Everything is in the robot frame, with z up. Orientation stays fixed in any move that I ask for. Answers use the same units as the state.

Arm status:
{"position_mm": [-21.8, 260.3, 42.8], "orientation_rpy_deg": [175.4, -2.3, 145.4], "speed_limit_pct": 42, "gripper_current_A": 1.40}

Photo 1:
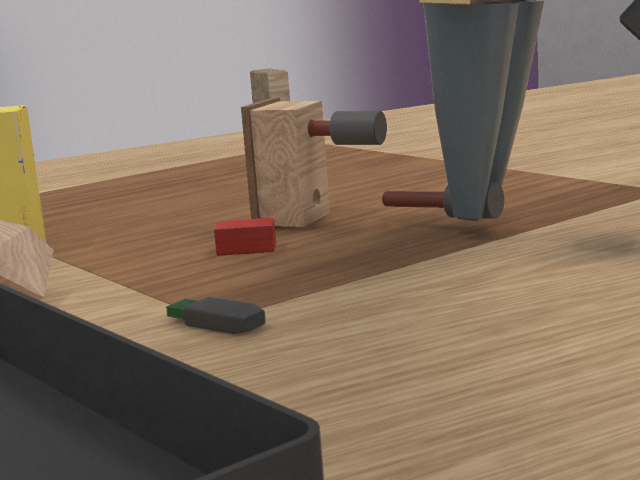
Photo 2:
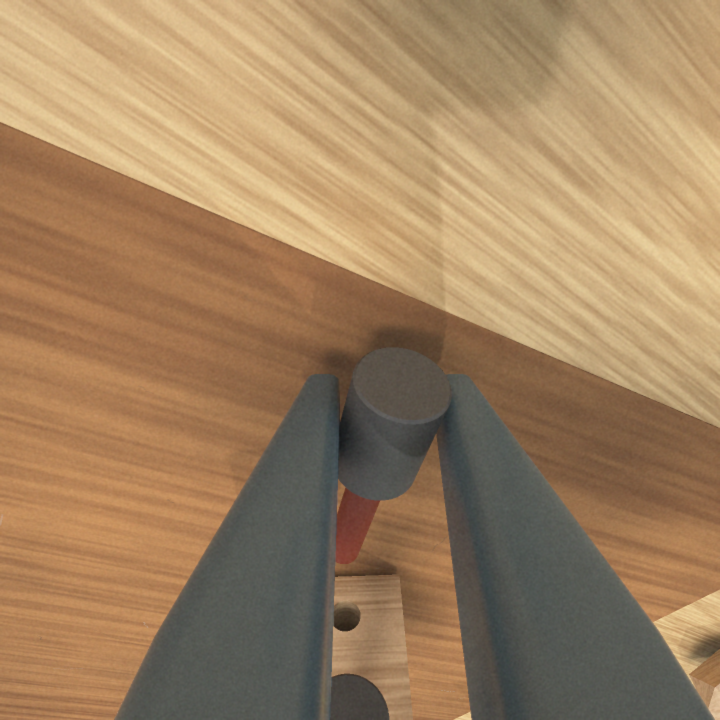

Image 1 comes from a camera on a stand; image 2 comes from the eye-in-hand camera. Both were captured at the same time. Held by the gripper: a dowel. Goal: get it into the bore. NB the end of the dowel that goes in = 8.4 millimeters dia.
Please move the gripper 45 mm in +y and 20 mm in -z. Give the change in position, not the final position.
[0.0, 45.0, -20.0]
